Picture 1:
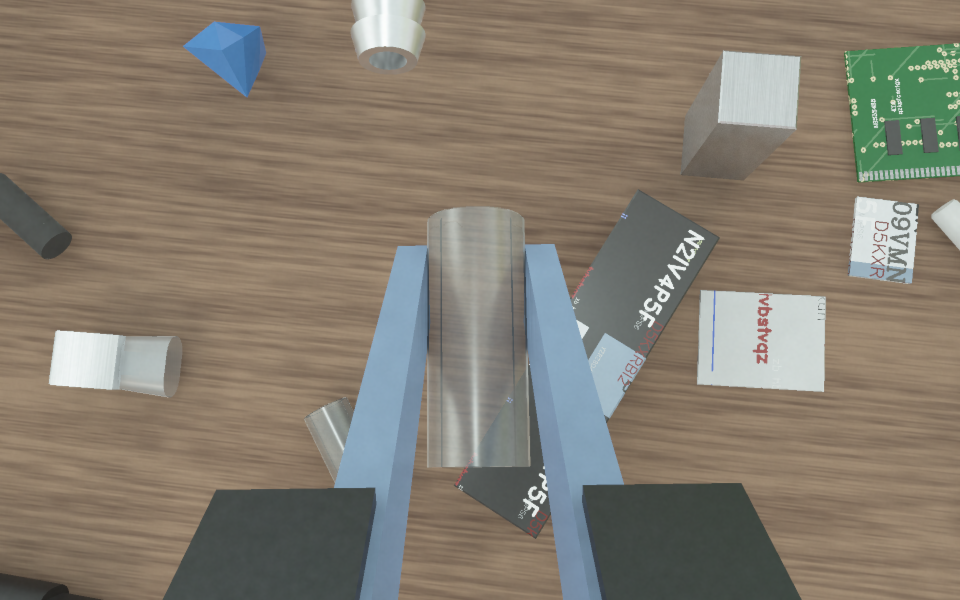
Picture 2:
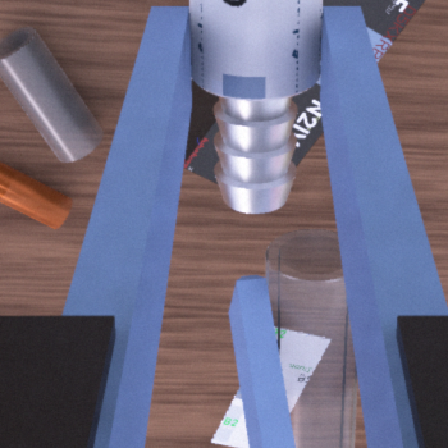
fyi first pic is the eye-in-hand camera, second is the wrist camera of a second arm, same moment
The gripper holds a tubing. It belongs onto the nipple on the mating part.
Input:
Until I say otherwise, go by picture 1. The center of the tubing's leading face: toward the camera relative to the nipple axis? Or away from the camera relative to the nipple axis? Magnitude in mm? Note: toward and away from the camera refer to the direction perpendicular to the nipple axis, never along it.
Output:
17 mm away

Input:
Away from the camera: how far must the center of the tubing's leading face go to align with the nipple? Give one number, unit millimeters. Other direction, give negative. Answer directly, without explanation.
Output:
-17
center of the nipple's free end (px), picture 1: (387, 60)
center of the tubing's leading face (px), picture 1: (475, 220)
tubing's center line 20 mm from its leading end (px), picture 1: (477, 323)
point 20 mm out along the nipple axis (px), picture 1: (386, 168)
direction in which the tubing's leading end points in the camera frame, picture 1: [-0.01, -0.98, 0.20]
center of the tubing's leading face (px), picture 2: (314, 253)
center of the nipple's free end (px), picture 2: (255, 197)
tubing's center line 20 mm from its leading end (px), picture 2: (312, 341)
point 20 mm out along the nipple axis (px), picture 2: (254, 300)
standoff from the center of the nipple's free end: 24 mm
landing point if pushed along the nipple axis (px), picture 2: (318, 140)
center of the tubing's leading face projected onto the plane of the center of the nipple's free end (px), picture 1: (474, 104)
